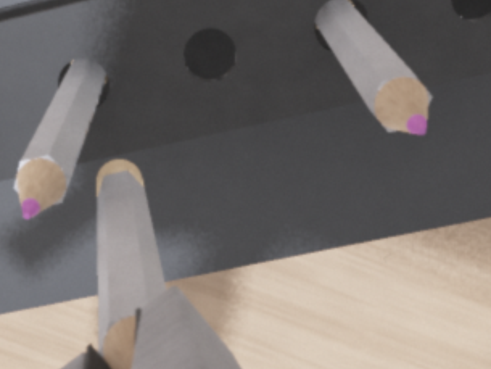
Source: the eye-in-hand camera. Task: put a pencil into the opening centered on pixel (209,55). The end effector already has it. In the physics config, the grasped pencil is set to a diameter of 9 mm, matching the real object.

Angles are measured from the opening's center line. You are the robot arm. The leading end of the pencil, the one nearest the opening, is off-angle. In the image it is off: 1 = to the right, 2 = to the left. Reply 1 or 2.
2
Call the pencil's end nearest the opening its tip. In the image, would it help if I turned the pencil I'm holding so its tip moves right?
Yes
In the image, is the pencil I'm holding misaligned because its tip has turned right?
No
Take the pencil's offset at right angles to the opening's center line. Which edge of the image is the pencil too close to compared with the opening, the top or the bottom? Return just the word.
bottom
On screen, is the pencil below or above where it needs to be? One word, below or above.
below
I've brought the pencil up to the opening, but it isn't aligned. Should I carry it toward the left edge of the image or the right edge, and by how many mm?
The right edge, 17.4 mm
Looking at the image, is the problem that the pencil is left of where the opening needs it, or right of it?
It's left of it.
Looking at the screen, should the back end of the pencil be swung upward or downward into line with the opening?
downward
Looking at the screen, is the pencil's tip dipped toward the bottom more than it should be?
Yes
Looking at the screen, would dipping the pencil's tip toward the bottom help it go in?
No
